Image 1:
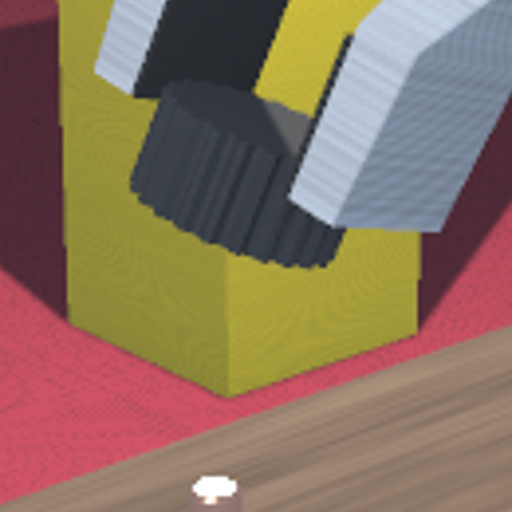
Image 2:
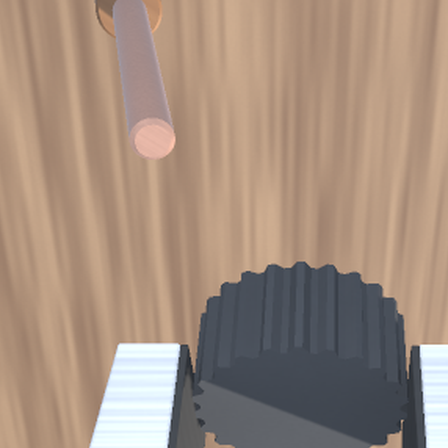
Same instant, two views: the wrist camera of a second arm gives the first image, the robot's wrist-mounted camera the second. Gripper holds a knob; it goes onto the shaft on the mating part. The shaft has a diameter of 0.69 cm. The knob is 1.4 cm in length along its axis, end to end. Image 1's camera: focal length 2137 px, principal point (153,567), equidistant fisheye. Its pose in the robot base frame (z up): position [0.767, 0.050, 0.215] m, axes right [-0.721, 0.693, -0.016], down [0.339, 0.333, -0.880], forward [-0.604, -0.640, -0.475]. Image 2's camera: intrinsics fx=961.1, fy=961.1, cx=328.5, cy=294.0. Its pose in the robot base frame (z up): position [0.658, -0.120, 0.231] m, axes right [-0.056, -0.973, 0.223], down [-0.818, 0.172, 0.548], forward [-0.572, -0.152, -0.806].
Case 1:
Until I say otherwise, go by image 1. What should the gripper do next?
Swing the knob's tail end 21 deg to the left, pivoting on its leading end. Move the knob 2 mm to the left and 25 mm toward the viewer. Then push it straight on.
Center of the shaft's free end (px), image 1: (215,487)
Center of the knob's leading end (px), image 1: (231,219)
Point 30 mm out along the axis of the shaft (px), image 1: (214,263)
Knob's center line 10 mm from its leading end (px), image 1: (258,151)
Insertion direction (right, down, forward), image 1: [0.02, 0.88, 0.48]
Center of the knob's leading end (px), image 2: (302,328)
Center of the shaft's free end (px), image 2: (152,141)
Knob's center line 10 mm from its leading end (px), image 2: (301,387)
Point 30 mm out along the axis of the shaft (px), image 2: (170,241)
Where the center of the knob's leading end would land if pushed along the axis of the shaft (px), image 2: (269,234)
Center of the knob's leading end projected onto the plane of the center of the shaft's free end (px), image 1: (231,405)

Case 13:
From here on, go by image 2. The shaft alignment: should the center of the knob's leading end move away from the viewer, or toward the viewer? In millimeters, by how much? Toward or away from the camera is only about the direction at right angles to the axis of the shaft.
Toward, 21 mm

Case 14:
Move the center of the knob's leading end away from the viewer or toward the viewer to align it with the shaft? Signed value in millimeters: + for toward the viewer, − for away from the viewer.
+21

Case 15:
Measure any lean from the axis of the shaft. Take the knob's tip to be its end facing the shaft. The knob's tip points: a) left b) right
b

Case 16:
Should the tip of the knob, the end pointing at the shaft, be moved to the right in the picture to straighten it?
No
